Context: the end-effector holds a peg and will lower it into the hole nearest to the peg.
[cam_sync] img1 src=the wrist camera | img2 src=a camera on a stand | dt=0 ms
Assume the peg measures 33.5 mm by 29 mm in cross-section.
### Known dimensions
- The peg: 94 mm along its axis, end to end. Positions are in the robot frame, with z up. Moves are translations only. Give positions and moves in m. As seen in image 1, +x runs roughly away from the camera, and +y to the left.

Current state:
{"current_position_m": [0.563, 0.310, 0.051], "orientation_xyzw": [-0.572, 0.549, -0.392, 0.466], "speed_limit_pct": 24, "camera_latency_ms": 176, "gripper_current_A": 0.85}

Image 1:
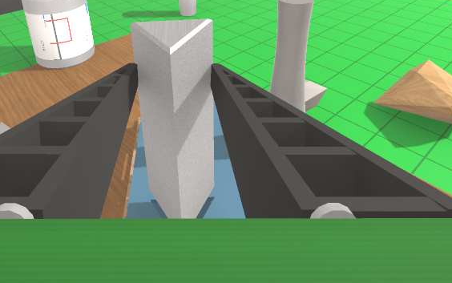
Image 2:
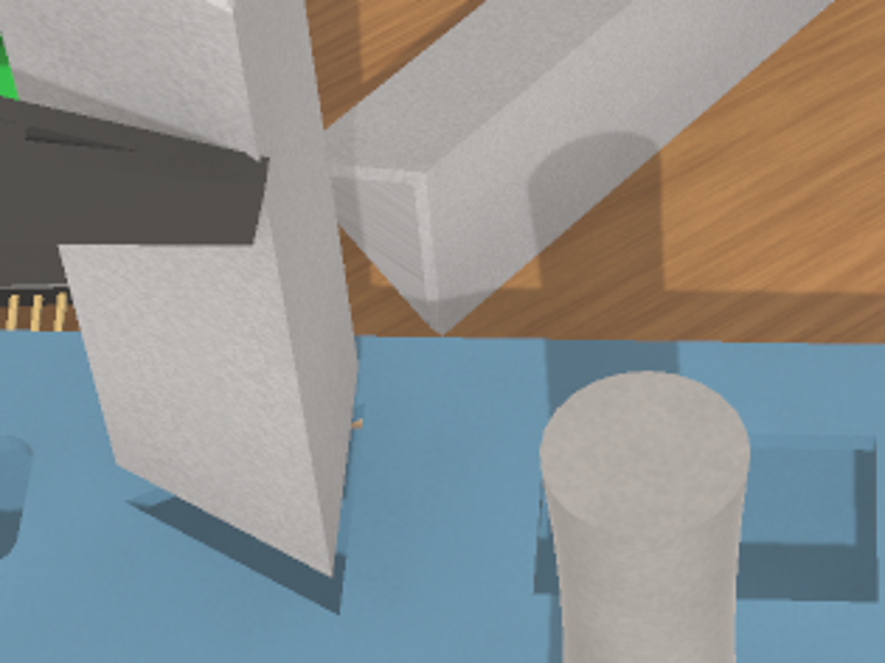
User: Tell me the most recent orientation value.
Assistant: [-0.572, 0.549, -0.392, 0.466]
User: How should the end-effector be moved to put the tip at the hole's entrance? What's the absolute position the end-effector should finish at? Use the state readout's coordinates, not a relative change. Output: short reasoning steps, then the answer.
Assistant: Now at [0.563, 0.310, 0.051]
Move by [0.000, 0.000, -0.007]
x: 0.563 + 0.000 = 0.563
y: 0.310 + 0.000 = 0.310
z: 0.051 - 0.007 = 0.044
Answer: [0.563, 0.310, 0.044]
